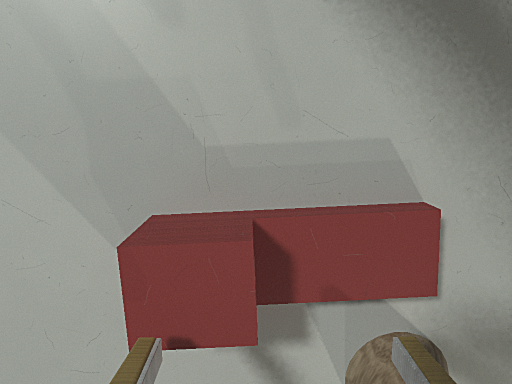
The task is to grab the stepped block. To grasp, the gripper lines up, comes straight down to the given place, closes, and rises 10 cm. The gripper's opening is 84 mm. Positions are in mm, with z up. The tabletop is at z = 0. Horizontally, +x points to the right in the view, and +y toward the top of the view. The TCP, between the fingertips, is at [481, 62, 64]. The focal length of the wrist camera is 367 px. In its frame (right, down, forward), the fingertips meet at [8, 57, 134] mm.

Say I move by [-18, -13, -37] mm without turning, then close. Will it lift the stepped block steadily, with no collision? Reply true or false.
false
